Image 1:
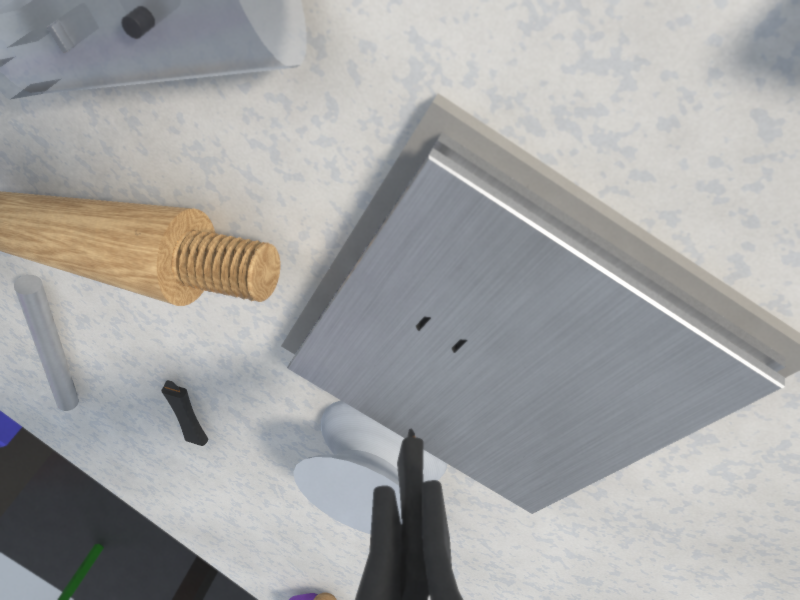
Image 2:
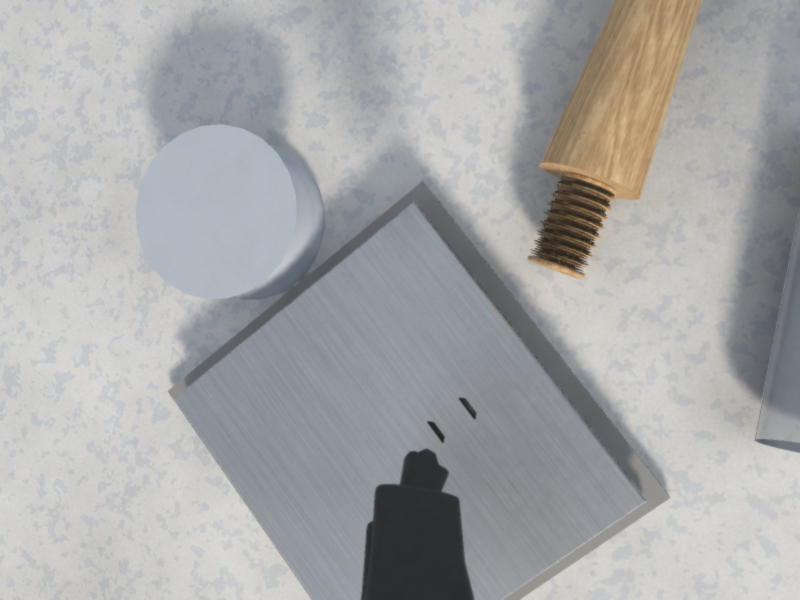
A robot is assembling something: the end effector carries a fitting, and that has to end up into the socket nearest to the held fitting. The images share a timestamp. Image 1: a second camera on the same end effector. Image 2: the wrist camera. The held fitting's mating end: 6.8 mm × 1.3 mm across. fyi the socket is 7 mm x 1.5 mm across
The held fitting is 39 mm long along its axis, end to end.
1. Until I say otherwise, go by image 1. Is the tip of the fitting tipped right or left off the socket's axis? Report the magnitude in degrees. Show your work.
Tip at (409, 432)
30 mm back along its center line: (413, 551)
If it were straight, that would be at (357, 555)
The difference has a component of 49.8 px right
At about 5.19 px/mm, that's 49.8 / 5.19 = 9.6 mm
Its rear end leans asin(9.6 / 30) = 19° that way, so its tip points left
Answer: 19° left
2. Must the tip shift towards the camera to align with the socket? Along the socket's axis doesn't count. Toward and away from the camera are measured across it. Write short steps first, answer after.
Image 1: tip at (409, 432), socket at (458, 345)
Image 2: tip at (430, 451), socket at (436, 430)
Let g be the gap along the axis, d the offset away from image 1's camera, and s the offset to the right in image 1
s ≈ -2.8 mm
In image 1 it looks 22.2 mm out along the axis: 0.78 g + 0.62 d + 0.01 s = 22.2
In image 2 it looks 2.2 mm across the axis (right is positive): -1.0 d + 0.09 s = 2.2
Solving: g = 30.4 mm, d = -2.5 mm
Answer: No
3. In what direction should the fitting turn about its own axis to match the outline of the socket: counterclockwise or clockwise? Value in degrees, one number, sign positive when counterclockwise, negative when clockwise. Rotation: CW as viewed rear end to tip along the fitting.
-19
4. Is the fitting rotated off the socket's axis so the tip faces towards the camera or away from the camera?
Away
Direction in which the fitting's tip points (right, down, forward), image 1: [-0.02, -0.61, 0.79]
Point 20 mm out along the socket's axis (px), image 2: (423, 445)
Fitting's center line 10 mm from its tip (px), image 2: (422, 478)
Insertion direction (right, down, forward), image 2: [0.21, -0.01, 0.98]
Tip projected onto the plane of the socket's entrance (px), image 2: (450, 428)
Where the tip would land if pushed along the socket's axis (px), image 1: (450, 335)
